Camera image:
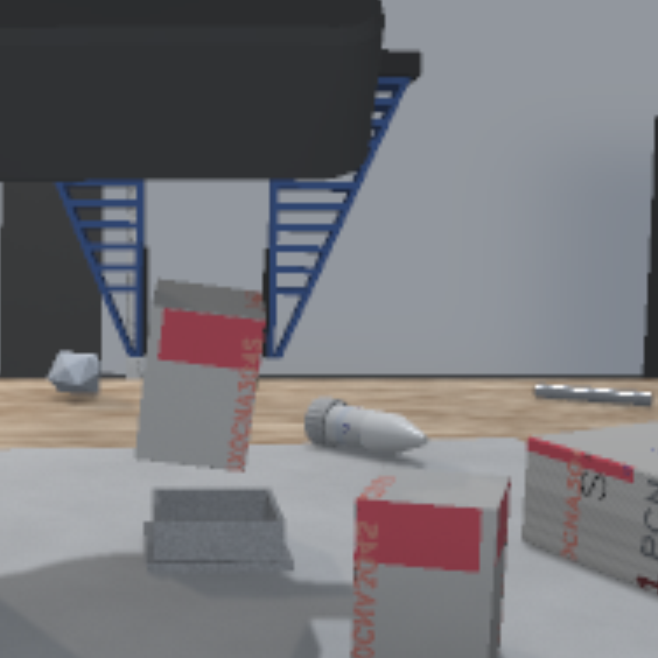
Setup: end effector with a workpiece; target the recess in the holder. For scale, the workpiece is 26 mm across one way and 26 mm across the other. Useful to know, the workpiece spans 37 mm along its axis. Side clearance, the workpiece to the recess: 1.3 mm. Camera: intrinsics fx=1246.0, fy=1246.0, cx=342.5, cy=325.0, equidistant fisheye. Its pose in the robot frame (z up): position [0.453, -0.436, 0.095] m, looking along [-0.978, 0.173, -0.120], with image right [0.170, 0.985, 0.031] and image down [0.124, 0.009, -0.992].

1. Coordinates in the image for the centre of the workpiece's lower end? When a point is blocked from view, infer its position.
(190, 445)
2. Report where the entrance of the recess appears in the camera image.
(215, 504)
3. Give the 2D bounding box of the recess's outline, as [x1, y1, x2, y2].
[157, 490, 278, 520]
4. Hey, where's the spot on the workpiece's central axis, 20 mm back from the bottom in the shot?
(200, 367)
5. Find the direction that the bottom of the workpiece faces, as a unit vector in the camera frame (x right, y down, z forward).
[-0.15, 0.95, 0.26]
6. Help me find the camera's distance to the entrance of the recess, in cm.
31.6 cm
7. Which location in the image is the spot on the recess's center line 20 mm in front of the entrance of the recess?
(216, 427)
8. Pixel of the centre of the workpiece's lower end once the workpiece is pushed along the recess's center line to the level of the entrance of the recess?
(190, 513)
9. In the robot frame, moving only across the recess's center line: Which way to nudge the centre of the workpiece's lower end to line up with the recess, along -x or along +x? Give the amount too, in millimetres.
Hard to tell from this view: probably between 16.0 mm -x and 2.0 mm -x. A closer look or another angle would help.
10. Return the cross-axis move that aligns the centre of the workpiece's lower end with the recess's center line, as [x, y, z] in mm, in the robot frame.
[-8.6, 6.8, 0.0]
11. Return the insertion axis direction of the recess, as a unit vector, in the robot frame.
[0.00, 0.00, -1.00]
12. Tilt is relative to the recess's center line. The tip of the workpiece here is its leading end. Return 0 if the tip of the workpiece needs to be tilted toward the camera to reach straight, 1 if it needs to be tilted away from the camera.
0
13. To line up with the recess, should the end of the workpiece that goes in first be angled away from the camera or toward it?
toward
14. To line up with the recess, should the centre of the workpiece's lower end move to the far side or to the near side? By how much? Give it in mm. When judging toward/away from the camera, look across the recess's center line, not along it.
Unclear from this view: somewhere between 6.0 mm to the far side and 21.0 mm to the far side. I'd look again from closer, or from another side.
